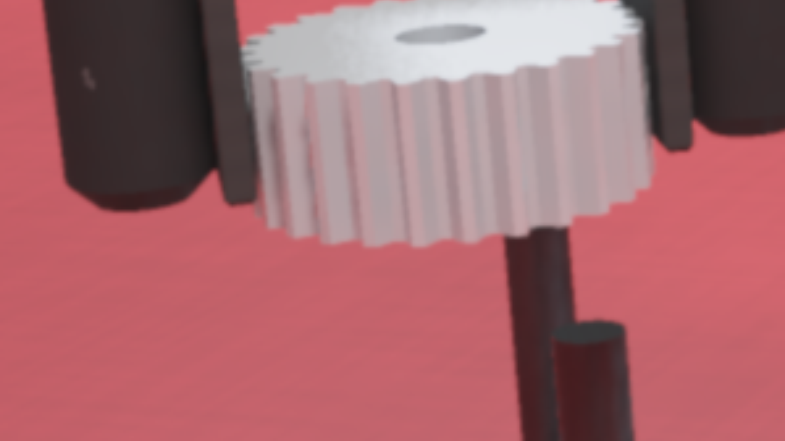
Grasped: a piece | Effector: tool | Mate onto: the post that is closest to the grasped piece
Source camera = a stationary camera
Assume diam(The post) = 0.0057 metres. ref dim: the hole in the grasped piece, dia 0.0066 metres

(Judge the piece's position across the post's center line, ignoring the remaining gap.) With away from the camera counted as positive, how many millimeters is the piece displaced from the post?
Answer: -4.6 mm
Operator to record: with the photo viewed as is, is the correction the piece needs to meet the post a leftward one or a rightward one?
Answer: Rightward
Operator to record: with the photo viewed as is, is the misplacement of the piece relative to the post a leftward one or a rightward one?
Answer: Leftward
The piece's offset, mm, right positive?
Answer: -8.8 mm
